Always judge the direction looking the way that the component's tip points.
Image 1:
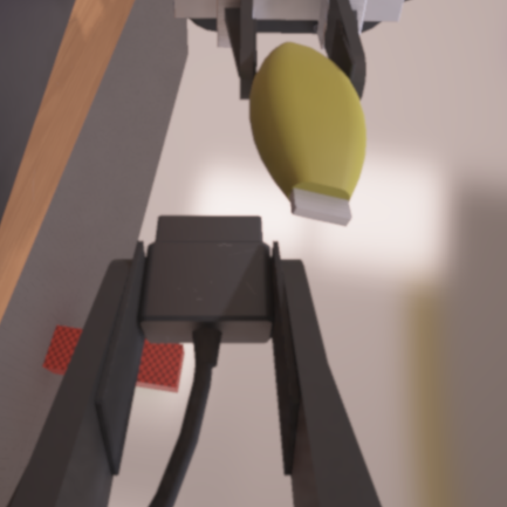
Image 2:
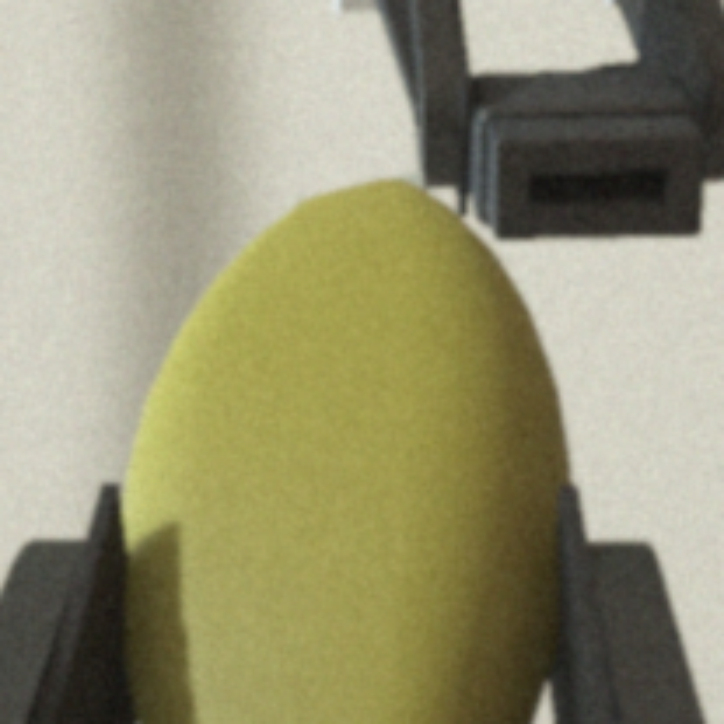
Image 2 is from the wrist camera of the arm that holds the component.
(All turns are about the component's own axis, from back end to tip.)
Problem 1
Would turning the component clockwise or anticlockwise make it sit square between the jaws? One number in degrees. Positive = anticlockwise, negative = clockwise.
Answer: -16
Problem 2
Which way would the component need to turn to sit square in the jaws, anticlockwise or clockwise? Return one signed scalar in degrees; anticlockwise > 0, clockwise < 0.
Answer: -16
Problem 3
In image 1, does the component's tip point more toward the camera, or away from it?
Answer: toward
